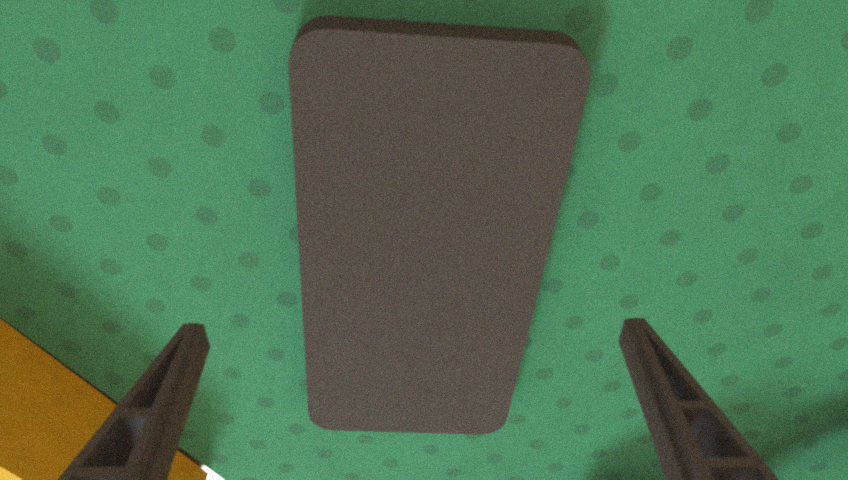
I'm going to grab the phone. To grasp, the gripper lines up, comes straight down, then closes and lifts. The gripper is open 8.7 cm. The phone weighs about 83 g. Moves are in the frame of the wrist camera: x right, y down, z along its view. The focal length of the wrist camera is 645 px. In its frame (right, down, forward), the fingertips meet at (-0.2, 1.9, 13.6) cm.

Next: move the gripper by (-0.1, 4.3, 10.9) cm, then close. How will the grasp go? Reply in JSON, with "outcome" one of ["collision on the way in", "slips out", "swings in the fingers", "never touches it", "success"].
{"outcome": "success"}

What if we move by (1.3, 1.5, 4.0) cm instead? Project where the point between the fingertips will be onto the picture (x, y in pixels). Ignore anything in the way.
(463, 365)

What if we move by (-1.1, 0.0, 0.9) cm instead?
(365, 326)
